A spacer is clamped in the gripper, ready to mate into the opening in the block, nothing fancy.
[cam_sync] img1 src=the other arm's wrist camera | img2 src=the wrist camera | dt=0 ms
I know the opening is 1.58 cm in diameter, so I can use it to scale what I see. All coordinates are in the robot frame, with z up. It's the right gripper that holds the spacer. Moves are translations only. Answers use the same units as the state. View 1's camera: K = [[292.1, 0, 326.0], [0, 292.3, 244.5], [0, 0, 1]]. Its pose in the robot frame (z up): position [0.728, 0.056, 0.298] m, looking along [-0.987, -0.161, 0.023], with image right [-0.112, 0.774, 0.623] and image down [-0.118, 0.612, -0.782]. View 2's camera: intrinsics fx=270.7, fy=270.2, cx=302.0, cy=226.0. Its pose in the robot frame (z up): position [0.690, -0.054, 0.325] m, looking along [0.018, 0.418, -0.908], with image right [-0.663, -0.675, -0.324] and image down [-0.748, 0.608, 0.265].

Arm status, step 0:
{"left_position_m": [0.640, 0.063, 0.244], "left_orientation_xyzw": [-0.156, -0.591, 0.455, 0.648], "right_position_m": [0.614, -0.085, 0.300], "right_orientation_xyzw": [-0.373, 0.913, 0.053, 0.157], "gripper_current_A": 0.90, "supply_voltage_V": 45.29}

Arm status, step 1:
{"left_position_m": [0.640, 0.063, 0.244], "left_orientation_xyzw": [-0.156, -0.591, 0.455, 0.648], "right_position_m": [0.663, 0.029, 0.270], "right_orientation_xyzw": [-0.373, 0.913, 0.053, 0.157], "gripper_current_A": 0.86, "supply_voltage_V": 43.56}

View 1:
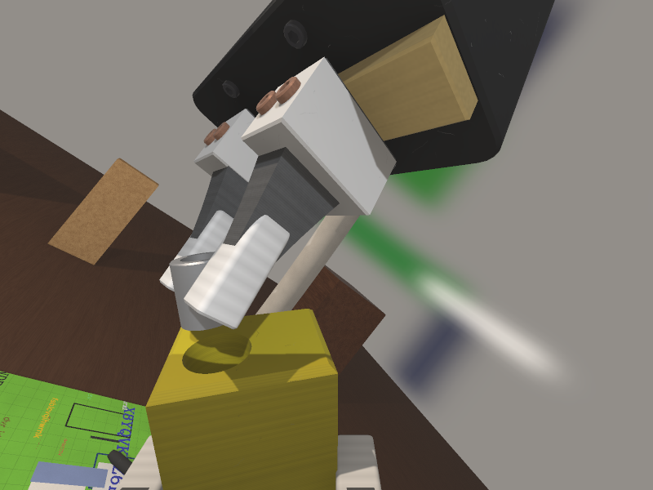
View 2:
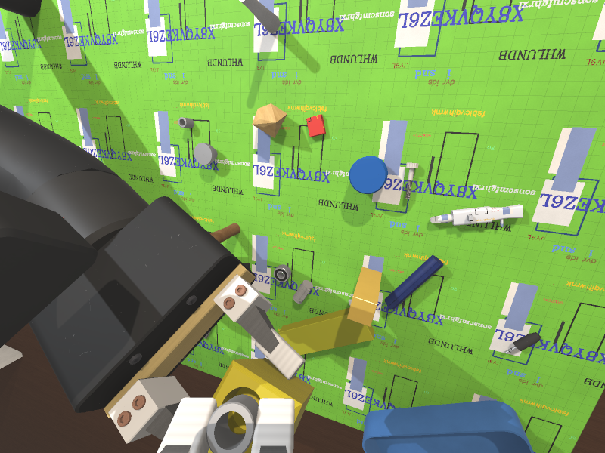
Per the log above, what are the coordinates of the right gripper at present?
[0.663, 0.029, 0.270]
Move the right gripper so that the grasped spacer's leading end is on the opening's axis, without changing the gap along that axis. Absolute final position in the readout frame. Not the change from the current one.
[0.665, 0.031, 0.271]
